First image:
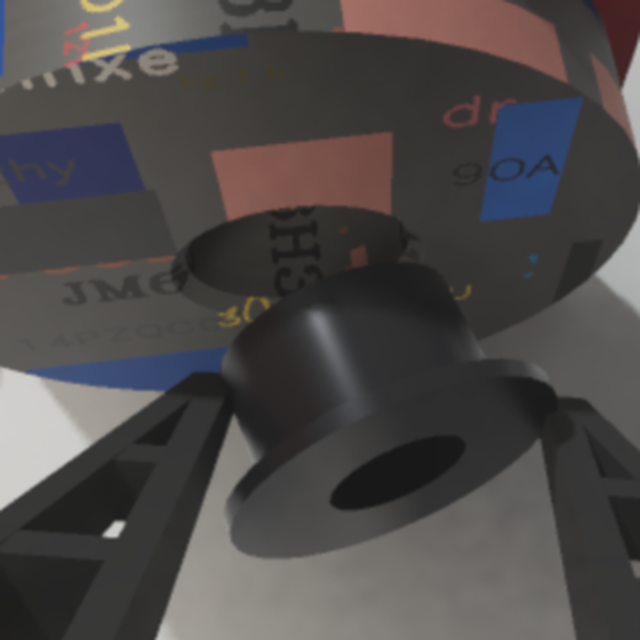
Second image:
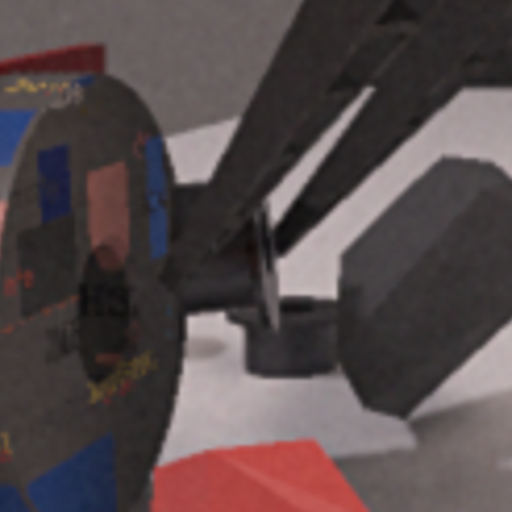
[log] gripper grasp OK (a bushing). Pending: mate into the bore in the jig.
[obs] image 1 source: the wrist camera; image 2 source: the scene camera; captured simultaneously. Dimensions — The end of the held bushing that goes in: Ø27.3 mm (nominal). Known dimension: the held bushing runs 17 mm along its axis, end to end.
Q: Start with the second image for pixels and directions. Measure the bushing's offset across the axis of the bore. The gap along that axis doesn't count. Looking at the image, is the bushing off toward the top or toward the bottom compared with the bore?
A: It's off toward the top of the image.
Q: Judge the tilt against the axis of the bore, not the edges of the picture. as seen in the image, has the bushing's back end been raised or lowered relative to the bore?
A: it's been raised.
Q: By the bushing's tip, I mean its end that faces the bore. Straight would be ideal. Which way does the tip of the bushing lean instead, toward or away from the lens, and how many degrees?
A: Toward the lens, 14°
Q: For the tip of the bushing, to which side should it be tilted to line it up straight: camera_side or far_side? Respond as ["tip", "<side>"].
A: ["tip", "far_side"]
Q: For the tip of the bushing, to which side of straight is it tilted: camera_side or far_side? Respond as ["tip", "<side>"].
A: ["tip", "camera_side"]
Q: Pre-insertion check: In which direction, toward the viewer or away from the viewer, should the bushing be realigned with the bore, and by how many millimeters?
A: Toward the viewer, 0.8 mm
